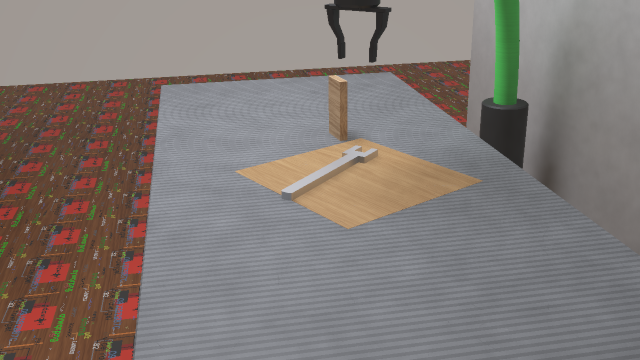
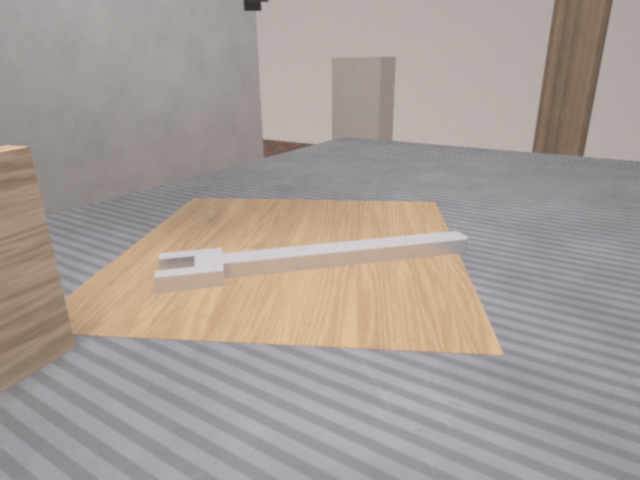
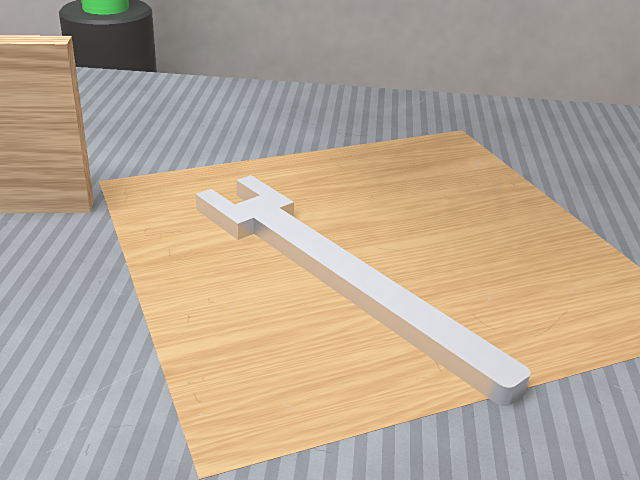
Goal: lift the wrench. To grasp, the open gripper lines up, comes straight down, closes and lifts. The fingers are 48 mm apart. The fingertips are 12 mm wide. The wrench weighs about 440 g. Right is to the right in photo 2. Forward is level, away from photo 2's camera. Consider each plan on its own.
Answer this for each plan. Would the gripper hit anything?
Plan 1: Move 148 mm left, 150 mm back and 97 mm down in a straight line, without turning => Yes
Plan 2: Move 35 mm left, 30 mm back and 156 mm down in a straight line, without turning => No
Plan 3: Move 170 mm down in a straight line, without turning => Yes
